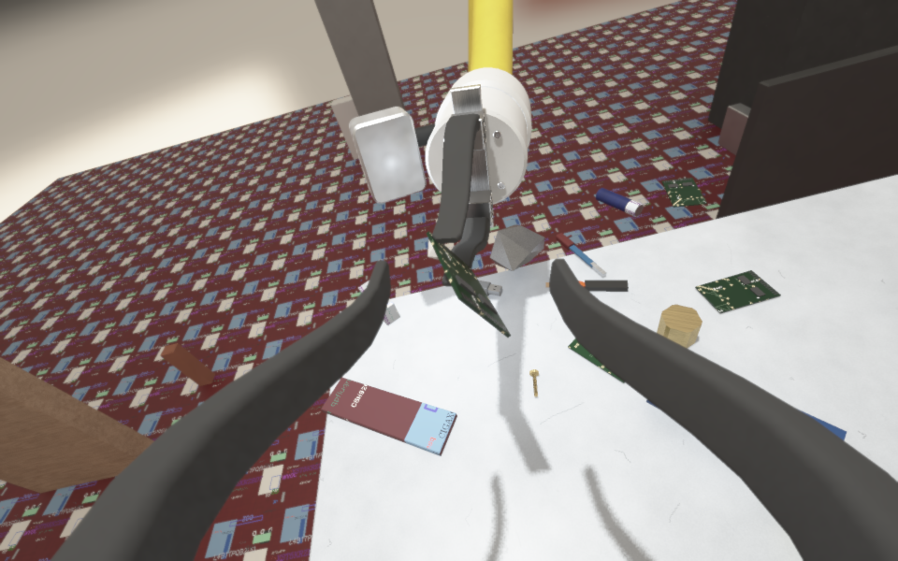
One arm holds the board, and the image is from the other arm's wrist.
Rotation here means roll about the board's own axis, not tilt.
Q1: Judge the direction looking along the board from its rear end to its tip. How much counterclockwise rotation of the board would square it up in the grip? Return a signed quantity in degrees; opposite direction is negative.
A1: 32

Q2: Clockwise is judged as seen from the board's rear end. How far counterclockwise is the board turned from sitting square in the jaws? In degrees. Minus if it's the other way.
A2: -32

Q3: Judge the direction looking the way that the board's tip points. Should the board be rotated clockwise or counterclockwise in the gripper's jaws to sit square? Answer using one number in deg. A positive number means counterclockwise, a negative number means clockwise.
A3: 32
